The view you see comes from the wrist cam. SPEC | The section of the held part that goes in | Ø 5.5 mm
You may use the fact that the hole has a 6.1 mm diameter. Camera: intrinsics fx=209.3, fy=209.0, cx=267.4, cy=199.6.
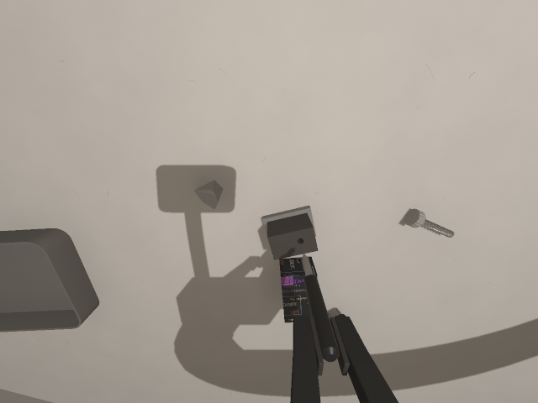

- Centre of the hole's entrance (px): [300, 241]
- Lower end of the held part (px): [303, 253]
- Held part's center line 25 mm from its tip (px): [308, 273]
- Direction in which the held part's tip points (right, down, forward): [0.01, -0.35, 0.94]
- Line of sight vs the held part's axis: 36 degrees
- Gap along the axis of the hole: 19.8 mm
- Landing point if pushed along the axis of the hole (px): [300, 241]
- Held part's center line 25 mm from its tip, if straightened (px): [309, 273]
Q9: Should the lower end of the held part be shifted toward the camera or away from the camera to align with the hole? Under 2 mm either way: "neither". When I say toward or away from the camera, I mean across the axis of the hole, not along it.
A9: neither
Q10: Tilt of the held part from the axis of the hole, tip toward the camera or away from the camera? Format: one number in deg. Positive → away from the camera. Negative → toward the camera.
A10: 0
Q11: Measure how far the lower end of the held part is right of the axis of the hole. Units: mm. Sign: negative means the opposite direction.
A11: -0.1
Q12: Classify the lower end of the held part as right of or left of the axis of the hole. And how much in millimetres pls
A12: 0.1 mm left
